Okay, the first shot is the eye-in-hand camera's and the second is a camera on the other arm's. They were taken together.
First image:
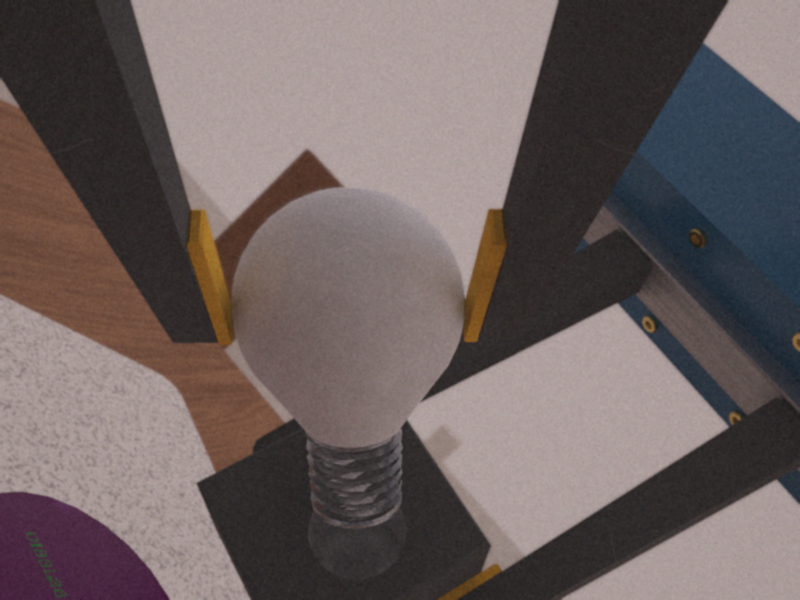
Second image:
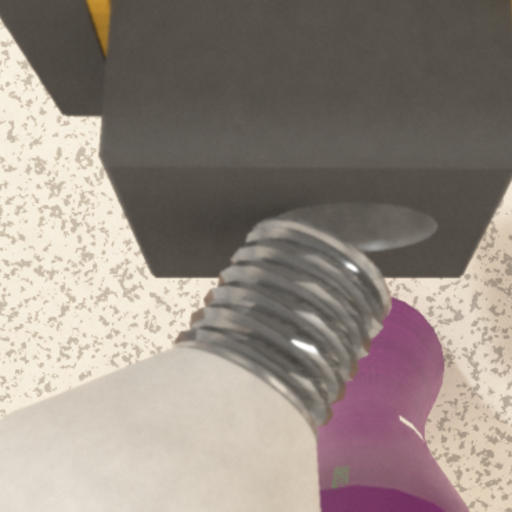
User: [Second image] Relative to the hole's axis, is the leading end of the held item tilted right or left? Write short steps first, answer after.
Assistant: Leading end at [322, 268]
20 mm back along its center line: [220, 431]
If it were straight, that would be at [322, 470]
The difference has a component of 99.7 px left
At about 10.57 px/mm, that's 99.7 / 10.57 = 9.4 mm
Its rear end leans asin(9.4 / 20) = 28° that way, so its leading end points right
Answer: right

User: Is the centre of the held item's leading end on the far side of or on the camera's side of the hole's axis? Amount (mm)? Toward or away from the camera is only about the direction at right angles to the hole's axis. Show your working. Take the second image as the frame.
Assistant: The second image: leading end at [322, 268], hole at [352, 228]
The first image: leading end at [356, 501], hole at [357, 530]
Let g be the gap along the axis, d the offset away from the second image's camera, and s the offset to the right in the second image
s ≈ -3.1 mm
In the second image it looks 4.0 mm out along the axis: 0.96 g + 0.29 d = 4.0
In the first image it looks 0.0 mm across the axis (right is positive): -0.86 d + 0.51 s = 0.0
Solving: g = 4.7 mm, d = -1.8 mm
Answer: camera's side, 1.8 mm

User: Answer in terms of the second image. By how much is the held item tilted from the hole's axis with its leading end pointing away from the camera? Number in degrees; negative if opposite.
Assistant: 17
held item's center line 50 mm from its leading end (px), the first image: [346, 240]
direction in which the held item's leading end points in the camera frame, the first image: [0.01, 0.92, 0.39]
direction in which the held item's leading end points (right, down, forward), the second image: [0.46, -0.68, 0.58]
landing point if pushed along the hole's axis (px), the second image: [322, 223]
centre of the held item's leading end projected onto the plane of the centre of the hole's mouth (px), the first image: [357, 511]

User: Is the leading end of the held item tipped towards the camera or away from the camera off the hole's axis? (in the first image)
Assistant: towards

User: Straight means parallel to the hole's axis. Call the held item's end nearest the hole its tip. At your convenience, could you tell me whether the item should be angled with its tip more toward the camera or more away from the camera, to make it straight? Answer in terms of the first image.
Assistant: Away
